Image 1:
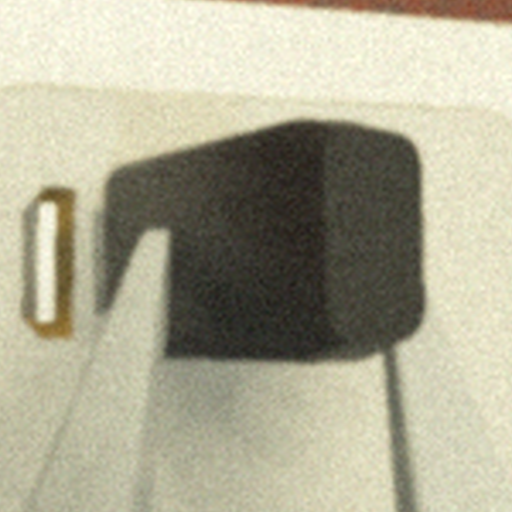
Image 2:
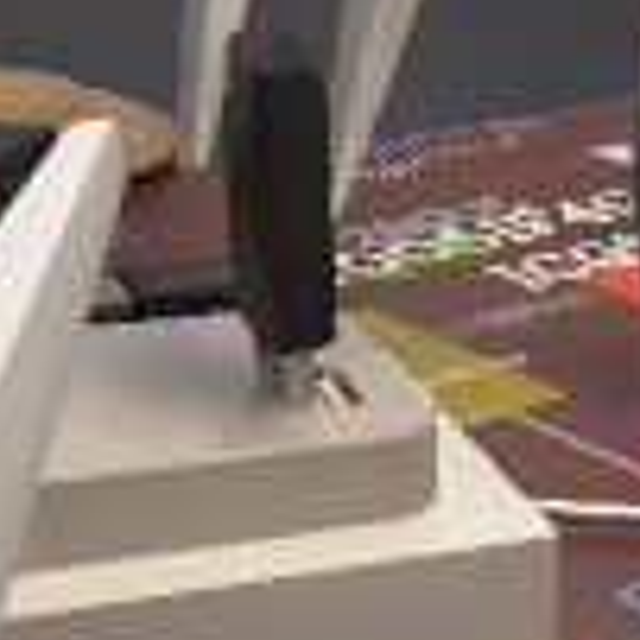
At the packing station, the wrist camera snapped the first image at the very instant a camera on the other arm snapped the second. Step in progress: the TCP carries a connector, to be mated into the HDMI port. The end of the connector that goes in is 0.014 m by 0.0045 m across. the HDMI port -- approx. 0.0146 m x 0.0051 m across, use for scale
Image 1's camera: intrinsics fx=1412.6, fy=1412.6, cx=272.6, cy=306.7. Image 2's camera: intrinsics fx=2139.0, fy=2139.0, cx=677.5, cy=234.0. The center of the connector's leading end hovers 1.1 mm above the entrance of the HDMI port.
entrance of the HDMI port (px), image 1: (48, 263)
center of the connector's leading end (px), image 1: (113, 264)
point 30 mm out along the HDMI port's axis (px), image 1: (154, 299)
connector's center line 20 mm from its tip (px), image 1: (207, 254)
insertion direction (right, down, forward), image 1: [-0.41, -0.12, 0.90]
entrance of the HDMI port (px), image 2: (334, 388)
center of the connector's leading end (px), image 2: (287, 385)
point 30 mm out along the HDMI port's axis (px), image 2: (336, 163)
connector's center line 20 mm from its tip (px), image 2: (280, 244)
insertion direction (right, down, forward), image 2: [-0.06, 0.95, 0.30]
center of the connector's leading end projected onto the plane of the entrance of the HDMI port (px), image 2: (287, 393)
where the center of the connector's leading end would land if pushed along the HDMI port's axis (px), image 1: (110, 263)

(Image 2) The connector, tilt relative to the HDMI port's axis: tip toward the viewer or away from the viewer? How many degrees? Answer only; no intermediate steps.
9 deg away

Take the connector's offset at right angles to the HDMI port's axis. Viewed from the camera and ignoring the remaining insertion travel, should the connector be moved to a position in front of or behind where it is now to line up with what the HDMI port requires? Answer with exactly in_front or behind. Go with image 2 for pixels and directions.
behind

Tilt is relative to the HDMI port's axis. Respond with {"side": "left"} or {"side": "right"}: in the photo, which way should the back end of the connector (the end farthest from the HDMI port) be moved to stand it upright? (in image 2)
{"side": "right"}
